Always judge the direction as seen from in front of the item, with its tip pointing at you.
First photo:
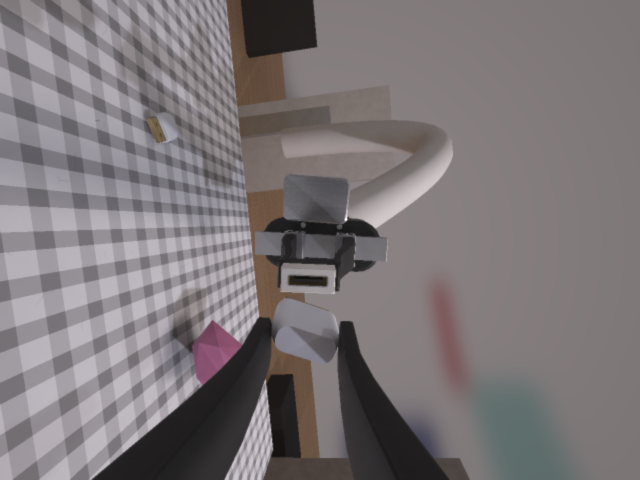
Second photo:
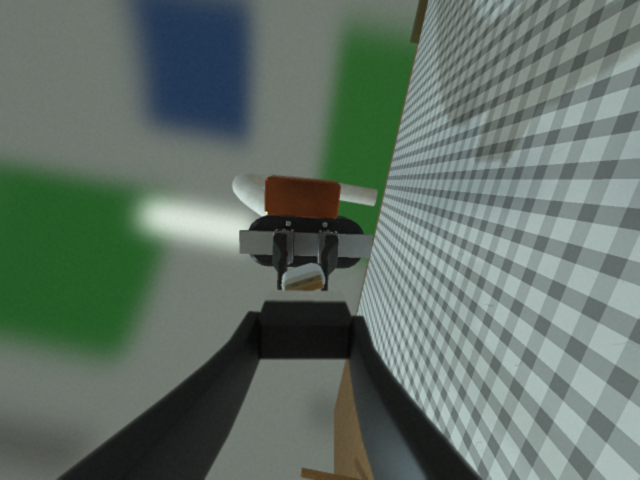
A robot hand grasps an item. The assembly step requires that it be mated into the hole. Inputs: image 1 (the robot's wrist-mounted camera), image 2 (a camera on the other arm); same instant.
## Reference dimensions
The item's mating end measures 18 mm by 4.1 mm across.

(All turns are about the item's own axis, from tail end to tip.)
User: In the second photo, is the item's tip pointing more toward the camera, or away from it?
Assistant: Toward
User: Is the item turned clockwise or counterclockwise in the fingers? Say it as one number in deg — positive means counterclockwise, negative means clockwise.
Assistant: 18
